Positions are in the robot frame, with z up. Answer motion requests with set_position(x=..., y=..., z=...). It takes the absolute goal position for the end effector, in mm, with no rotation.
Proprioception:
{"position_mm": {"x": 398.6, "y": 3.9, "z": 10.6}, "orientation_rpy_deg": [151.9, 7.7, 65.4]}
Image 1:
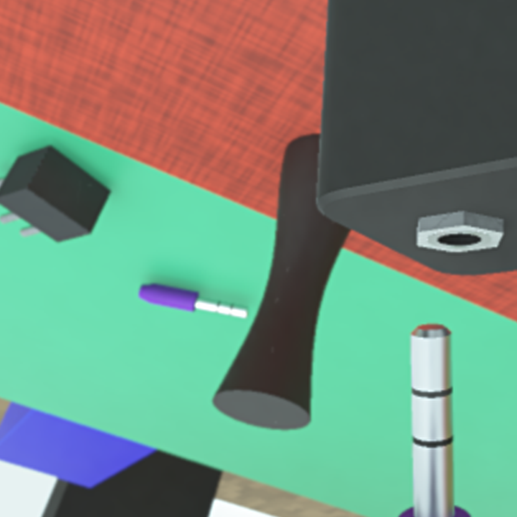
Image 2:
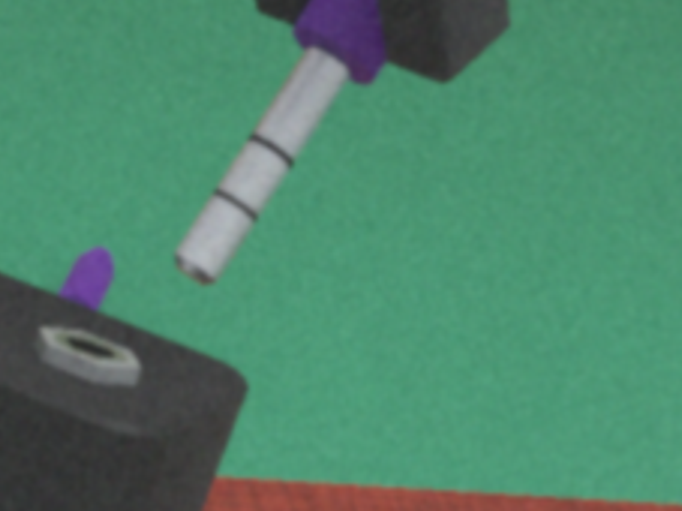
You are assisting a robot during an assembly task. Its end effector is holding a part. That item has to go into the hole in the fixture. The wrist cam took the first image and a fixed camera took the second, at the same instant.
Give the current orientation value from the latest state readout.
[151.9, 7.7, 65.4]
